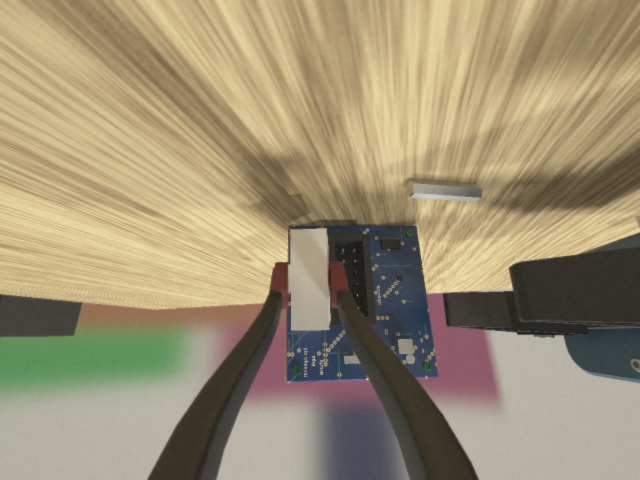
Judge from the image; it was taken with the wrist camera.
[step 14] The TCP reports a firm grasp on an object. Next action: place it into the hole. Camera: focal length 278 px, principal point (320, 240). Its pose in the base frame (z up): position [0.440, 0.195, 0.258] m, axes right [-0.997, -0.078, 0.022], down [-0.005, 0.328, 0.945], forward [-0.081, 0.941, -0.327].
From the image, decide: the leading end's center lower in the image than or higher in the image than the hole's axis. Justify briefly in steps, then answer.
Leading end at (314, 278), hole at (351, 277)
Gap along the axis ≈ 6.4 mm
Pushed straight in, it lands at (313, 281)
Its miss has a component of 4.4 px down in the image
Scale that way ≈ 1.95 px/mm
Offset = 4.4 / 1.95 = 2.3 mm
Answer: Lower
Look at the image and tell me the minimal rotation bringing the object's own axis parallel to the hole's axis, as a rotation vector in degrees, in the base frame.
[10, 0, -7]
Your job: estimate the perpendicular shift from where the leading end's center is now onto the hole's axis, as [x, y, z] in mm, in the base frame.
[-19.0, -0.6, -1.9]
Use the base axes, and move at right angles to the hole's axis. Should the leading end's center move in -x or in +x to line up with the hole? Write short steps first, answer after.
Move right ≈ 18.9 mm, along [-1.00, -0.03, 0.02]
Move down in the image ≈ -2.3 mm, along [0.02, 0.00, 1.00]
x: 18.9 × -1.0 + -2.3 × 0.02 = -18.9 mm
Answer: -x
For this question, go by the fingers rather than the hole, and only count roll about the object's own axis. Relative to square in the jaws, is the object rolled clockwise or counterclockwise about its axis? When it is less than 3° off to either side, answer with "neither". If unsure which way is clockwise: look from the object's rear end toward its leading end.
neither
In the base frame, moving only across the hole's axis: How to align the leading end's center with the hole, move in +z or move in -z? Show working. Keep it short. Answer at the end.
Move right ≈ 18.9 mm, along [-1.00, -0.03, 0.02]
Move down in the image ≈ -2.3 mm, along [0.02, 0.00, 1.00]
z: 18.9 × 0.02 + -2.3 × 1.0 = -1.9 mm
Answer: -z
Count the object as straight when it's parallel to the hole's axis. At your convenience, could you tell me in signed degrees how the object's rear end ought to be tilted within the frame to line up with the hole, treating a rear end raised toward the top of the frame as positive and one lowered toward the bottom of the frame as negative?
+11°
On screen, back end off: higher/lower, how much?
Lower, 11°
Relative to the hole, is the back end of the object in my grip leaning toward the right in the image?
No
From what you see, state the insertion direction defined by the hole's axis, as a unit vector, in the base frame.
[-0.03, 1.00, 0.00]
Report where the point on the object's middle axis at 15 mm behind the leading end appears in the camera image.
(310, 278)
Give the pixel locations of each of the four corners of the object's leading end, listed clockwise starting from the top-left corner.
(298, 239), (328, 238), (330, 320), (299, 320)
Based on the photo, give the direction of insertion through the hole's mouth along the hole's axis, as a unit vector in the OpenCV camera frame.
[-0.05, 0.33, 0.94]
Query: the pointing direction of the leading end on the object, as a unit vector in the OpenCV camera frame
[0.07, 0.15, 0.99]
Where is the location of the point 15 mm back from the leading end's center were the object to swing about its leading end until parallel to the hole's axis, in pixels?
(315, 272)
